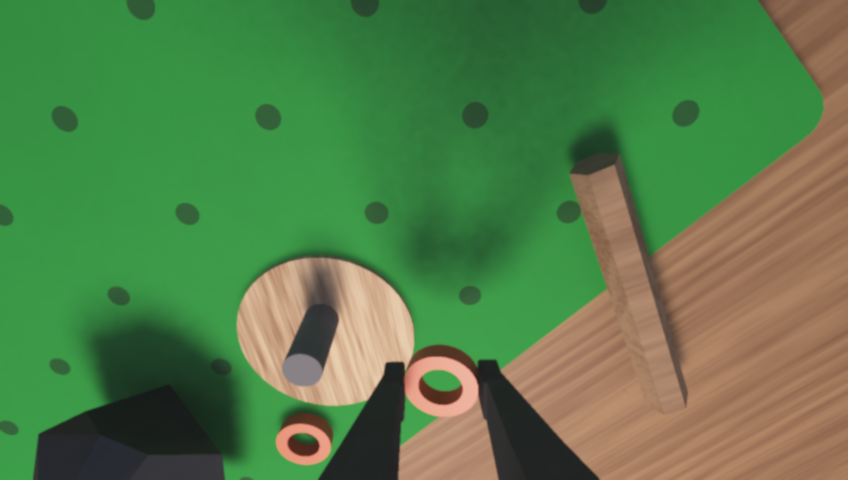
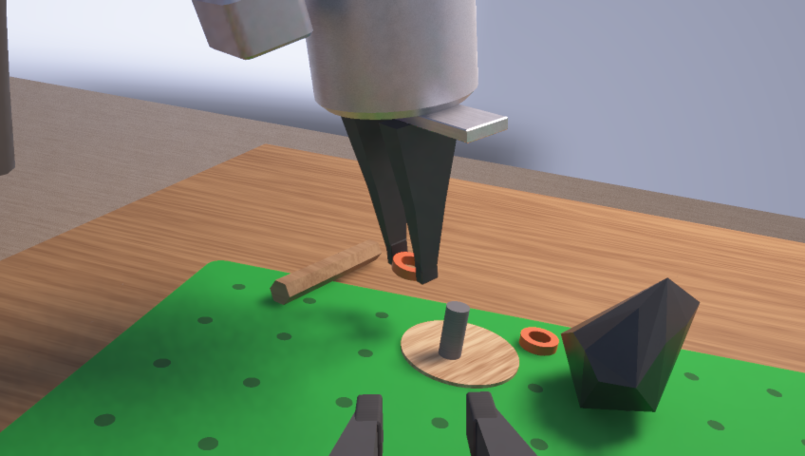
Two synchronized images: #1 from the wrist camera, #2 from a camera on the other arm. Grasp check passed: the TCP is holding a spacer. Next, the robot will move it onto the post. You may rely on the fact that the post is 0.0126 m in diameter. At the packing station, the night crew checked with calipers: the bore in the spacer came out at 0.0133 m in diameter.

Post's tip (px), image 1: (302, 370)
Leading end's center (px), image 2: (409, 270)
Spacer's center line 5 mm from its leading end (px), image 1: (440, 385)
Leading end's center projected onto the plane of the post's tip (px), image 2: (409, 273)

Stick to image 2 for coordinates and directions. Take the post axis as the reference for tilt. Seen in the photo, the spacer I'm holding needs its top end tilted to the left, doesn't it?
Yes

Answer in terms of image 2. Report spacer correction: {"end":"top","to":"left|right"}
{"end":"top","to":"left"}
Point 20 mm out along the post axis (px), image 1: (283, 419)
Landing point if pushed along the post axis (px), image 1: (442, 370)
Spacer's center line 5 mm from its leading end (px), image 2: (411, 263)

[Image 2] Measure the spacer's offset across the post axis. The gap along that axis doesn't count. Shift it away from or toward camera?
Toward

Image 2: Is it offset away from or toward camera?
Away
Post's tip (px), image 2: (458, 306)
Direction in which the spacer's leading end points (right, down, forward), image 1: [0.15, -0.39, 0.91]

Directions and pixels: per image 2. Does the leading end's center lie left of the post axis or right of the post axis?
Left
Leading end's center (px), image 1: (442, 373)
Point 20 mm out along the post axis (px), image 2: (464, 272)
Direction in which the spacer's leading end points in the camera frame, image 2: [-0.21, 0.88, 0.44]

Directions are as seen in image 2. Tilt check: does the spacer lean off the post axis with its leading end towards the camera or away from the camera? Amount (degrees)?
6° away
